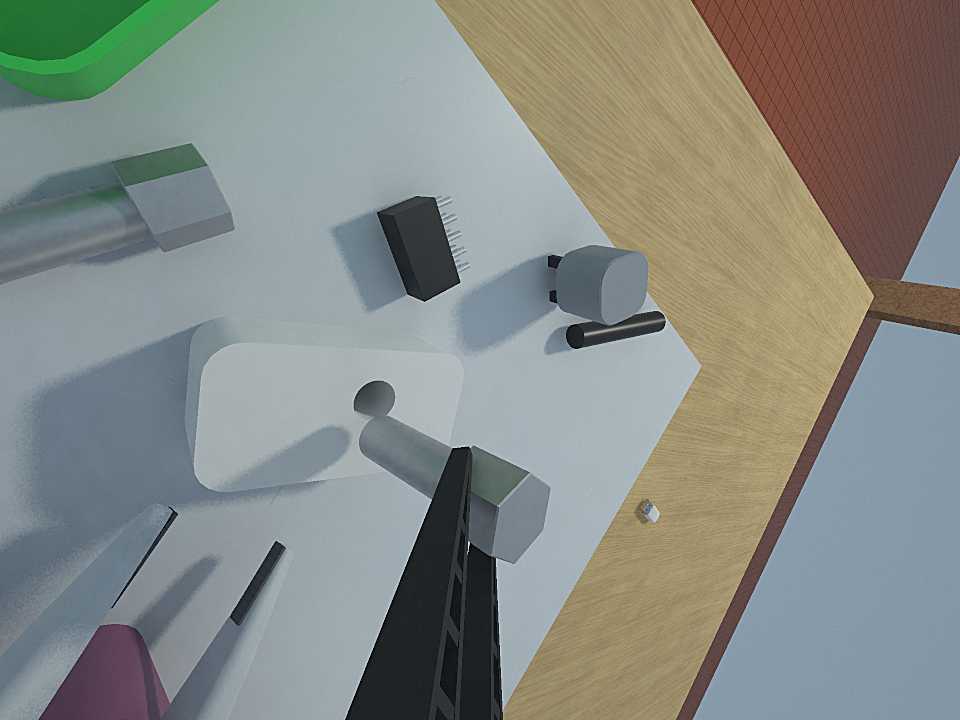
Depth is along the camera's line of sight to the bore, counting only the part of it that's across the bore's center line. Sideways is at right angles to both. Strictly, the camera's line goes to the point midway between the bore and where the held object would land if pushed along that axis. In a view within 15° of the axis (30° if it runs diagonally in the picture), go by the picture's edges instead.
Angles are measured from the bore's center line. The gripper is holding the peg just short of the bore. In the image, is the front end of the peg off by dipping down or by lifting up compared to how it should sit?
down
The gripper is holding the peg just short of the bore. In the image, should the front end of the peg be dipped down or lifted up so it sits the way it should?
up
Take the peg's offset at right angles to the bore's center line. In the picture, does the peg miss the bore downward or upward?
It misses downward in the picture.
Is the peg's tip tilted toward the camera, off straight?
Yes.
